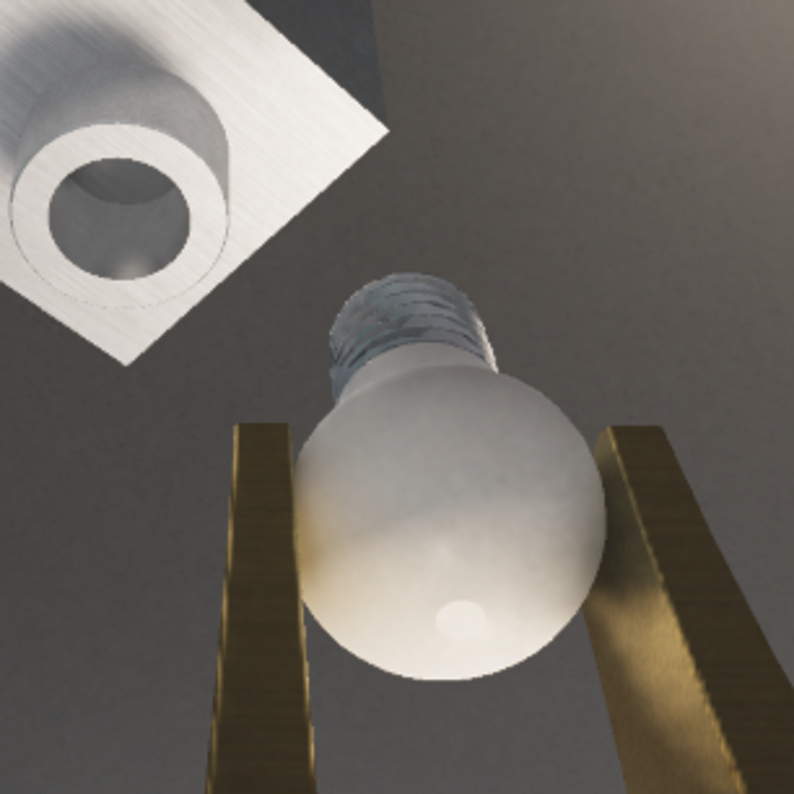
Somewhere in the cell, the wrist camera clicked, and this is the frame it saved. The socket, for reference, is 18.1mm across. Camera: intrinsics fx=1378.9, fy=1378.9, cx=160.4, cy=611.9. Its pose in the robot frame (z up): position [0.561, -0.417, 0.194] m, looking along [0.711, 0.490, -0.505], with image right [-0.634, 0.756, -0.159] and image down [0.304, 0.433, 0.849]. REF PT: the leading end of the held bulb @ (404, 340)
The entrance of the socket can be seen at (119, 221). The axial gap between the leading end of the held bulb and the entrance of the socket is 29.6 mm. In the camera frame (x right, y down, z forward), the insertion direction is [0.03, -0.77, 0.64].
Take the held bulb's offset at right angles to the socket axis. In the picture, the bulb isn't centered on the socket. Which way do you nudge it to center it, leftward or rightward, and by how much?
Leftward, 32.9 mm
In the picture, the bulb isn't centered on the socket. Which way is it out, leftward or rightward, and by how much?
Rightward, 32.9 mm
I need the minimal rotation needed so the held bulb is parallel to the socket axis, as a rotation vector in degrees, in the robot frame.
[-9, 9, -2]
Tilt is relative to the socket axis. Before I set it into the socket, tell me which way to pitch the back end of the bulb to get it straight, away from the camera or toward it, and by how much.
Away from the camera by 12°
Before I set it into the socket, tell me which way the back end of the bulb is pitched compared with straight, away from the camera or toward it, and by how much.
Toward the camera by 12°
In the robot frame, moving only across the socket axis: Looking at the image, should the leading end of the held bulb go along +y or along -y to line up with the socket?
-y
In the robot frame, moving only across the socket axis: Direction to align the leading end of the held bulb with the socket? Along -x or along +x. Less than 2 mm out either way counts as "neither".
+x
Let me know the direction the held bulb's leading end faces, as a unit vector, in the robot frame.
[0.34, 0.15, -0.93]
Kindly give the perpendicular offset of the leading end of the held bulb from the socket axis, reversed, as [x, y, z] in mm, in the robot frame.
[25.3, -20.8, 5.2]
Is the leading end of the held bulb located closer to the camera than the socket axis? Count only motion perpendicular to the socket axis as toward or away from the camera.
yes
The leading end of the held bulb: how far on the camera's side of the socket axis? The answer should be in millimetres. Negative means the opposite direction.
3.8
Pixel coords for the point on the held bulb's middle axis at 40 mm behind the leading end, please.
(447, 556)
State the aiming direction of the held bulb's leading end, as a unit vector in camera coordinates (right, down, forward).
[0.05, -0.62, 0.79]
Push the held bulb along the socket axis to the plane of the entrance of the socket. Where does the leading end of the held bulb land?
(384, 184)
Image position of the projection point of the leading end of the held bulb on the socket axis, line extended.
(106, 377)
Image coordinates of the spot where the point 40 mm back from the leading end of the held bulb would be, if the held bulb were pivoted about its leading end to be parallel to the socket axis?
(441, 627)
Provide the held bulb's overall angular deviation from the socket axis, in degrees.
12 deg
